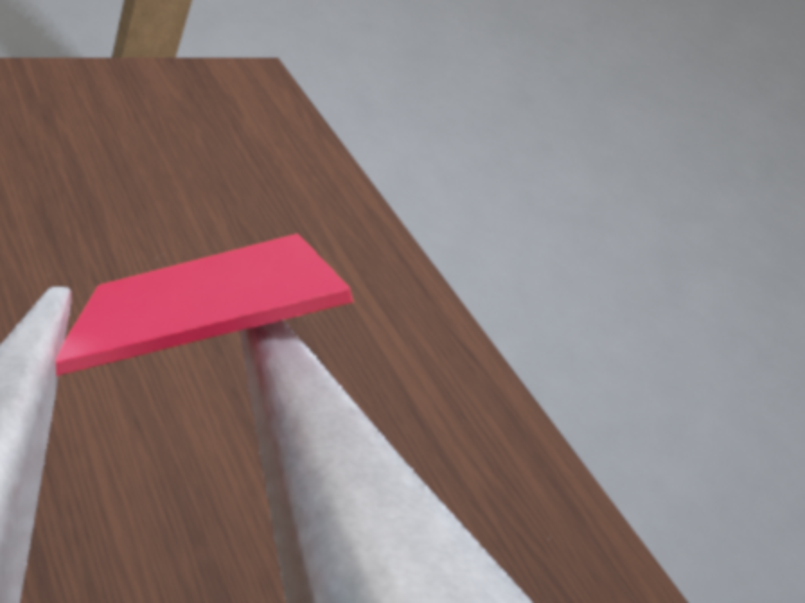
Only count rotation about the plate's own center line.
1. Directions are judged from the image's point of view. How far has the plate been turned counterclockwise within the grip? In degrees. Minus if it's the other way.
15
